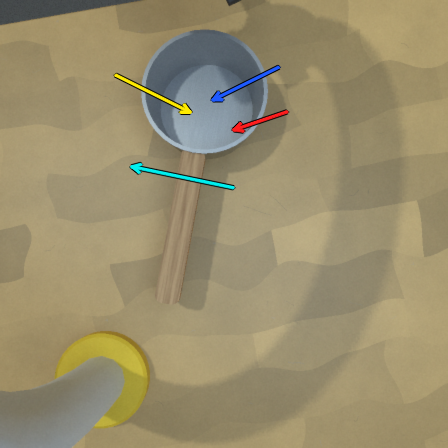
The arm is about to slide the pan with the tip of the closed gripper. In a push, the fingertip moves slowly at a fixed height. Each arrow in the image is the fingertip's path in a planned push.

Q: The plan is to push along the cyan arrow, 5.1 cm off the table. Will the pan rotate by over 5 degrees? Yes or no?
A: Yes
